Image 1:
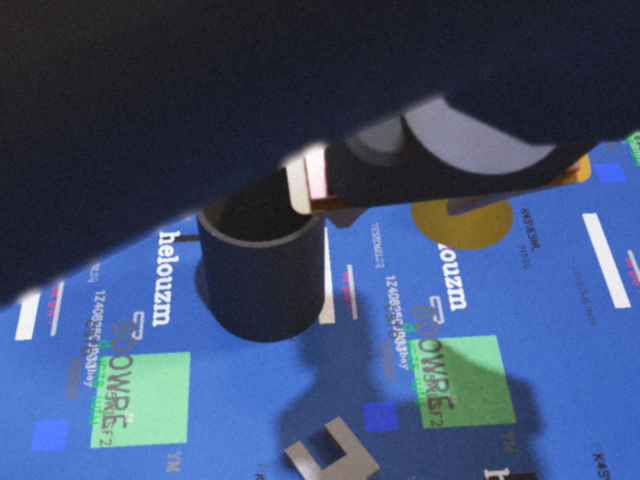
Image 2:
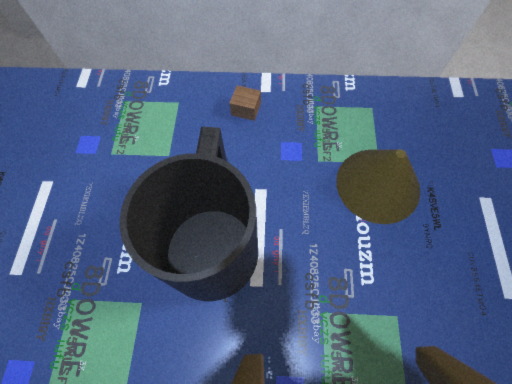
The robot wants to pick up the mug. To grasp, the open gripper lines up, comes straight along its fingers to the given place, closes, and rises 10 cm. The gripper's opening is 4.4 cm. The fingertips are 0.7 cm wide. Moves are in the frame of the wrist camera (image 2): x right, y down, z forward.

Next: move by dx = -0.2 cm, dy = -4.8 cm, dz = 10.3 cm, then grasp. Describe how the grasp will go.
A finger hits the mug on the way in.

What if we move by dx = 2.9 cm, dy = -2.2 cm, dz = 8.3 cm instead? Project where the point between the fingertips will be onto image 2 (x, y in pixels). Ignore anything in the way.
(353, 239)

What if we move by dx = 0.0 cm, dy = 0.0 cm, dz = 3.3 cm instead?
(319, 315)

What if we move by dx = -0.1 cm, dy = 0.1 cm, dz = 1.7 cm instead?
(322, 337)

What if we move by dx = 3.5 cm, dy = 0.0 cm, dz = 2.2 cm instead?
(422, 326)

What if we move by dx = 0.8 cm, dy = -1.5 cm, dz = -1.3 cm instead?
(384, 326)

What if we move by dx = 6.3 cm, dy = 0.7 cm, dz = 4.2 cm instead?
(464, 323)
